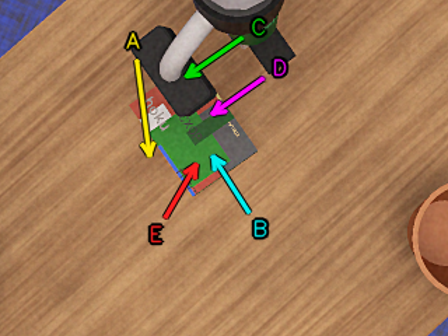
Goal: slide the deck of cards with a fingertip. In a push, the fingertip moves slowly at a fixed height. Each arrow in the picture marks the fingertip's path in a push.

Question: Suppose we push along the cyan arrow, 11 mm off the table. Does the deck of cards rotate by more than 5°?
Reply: No
